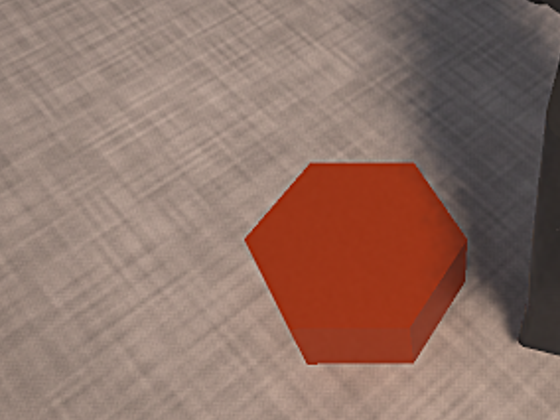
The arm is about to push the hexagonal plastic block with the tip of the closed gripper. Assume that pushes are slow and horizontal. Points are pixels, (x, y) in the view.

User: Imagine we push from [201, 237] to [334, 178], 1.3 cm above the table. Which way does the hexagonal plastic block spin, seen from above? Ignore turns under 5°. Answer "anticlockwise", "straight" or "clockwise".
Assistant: clockwise
